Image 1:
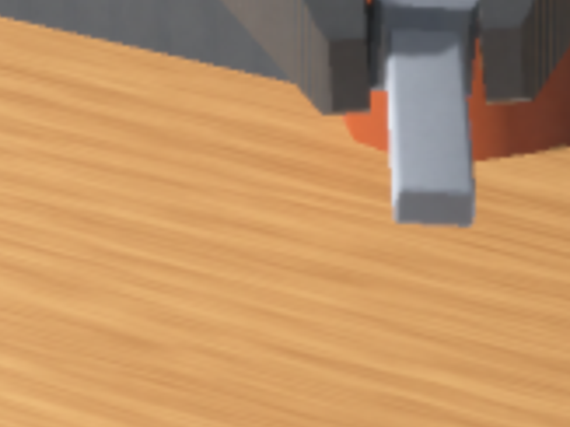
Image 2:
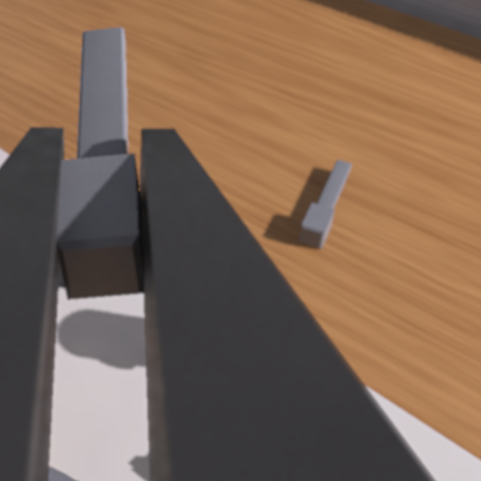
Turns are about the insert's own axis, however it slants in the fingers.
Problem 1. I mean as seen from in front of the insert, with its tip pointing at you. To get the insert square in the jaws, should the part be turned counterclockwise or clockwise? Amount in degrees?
counterclockwise, 8°
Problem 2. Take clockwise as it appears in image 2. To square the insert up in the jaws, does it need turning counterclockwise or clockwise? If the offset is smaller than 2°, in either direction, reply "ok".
clockwise
